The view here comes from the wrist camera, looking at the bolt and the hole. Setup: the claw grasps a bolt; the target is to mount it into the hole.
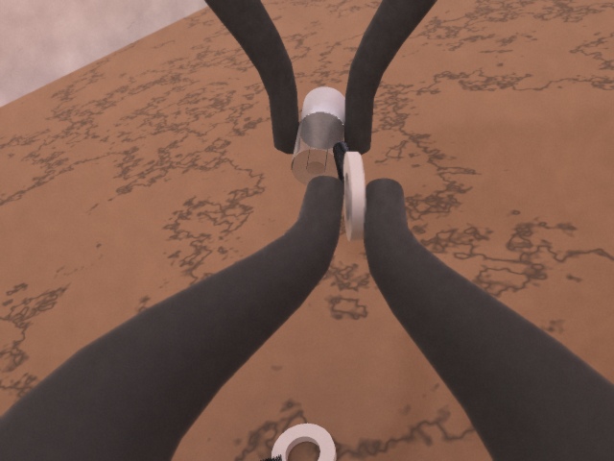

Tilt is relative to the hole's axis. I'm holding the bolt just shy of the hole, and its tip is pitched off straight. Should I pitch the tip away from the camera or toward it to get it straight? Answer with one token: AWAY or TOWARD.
TOWARD
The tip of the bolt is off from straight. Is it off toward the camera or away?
away
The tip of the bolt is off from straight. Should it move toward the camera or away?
toward
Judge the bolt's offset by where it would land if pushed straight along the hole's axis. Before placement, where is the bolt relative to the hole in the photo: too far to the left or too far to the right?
It's too far to the right.
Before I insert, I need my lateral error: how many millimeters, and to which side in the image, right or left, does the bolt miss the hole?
5.4 mm, right
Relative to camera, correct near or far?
Far
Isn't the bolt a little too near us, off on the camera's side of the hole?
Yes
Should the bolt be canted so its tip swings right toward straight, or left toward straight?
Right
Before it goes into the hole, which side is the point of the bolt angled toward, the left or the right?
It's angled toward the left.
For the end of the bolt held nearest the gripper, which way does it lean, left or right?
right
